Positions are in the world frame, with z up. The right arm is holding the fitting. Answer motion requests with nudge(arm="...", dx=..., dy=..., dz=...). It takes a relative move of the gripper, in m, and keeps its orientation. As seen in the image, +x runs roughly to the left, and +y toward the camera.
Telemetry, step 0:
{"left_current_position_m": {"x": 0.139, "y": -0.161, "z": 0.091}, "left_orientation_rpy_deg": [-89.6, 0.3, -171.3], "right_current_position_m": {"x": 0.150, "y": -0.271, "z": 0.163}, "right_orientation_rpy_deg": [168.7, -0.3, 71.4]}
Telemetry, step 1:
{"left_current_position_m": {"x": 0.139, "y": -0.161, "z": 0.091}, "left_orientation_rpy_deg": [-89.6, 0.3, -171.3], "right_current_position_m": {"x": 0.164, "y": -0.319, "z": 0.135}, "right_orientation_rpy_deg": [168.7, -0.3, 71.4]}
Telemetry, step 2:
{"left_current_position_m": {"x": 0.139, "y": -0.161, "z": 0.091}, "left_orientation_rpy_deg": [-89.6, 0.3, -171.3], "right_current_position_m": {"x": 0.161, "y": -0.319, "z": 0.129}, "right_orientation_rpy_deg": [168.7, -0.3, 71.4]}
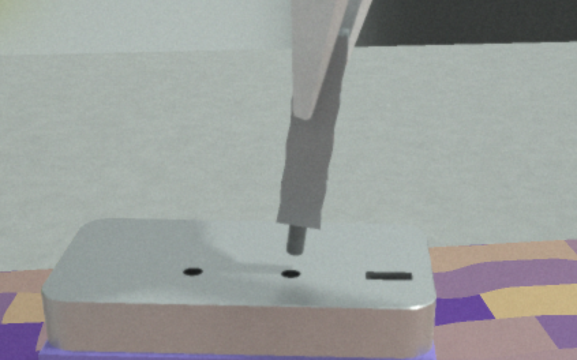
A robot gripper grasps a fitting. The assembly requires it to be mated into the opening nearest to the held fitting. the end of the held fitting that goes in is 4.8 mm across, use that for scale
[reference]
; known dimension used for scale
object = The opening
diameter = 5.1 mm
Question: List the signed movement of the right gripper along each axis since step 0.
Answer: {"x": 0.011, "y": -0.048, "z": -0.034}
